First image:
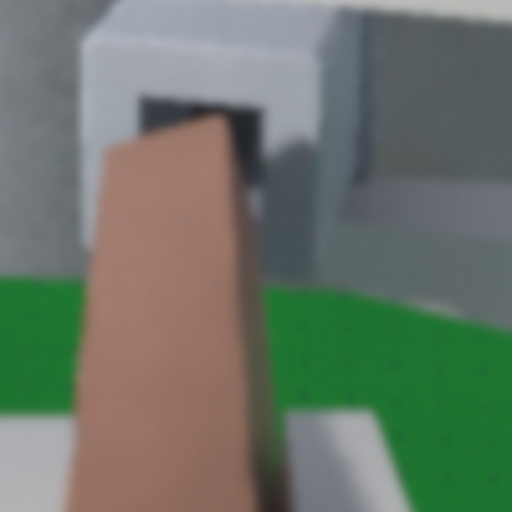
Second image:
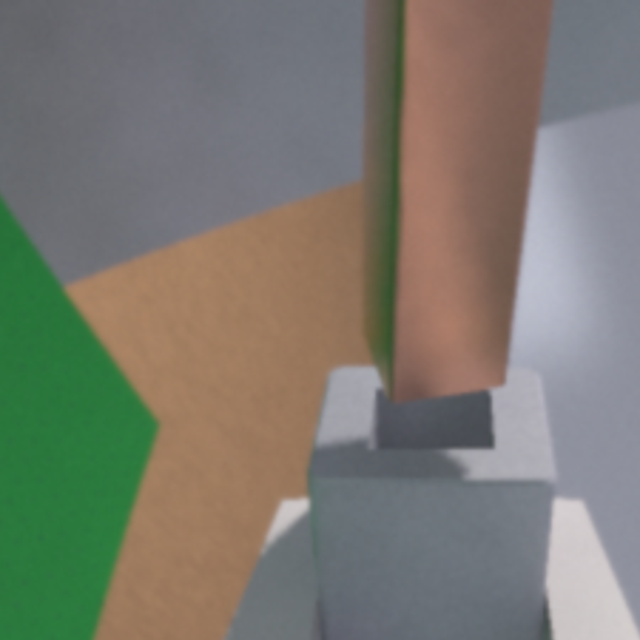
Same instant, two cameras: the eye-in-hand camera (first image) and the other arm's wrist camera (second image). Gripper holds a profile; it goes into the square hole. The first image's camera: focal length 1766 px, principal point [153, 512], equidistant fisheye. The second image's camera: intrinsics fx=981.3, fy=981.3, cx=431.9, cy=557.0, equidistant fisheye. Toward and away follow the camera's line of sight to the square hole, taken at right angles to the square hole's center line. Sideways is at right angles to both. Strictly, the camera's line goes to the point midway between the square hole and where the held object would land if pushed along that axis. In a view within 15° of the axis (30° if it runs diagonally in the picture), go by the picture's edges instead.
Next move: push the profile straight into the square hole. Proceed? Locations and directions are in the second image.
No. Tilt the profile's tail end 3° to the left and 14° away from the viewer, pivoting on its tip. Turn it 17° clockwise, as seen from its tail end. Then guide it straight in.
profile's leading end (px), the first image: [180, 188]
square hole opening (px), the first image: [199, 160]
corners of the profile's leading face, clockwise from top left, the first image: [100, 148], [224, 114], [258, 228], [138, 260]
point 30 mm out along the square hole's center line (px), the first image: [98, 330]
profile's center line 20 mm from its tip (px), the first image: [180, 293]
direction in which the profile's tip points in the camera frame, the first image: [0.01, -0.53, 0.85]
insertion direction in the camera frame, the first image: [0.25, -0.55, 0.80]
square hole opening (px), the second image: [432, 417]
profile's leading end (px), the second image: [432, 356]
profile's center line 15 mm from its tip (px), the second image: [442, 203]
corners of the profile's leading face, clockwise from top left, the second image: [360, 328], [471, 313], [508, 385], [389, 404]
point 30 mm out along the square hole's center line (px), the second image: [433, 69]
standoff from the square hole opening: 5.9 mm
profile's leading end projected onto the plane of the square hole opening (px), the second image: [432, 416]
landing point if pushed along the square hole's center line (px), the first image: [197, 160]
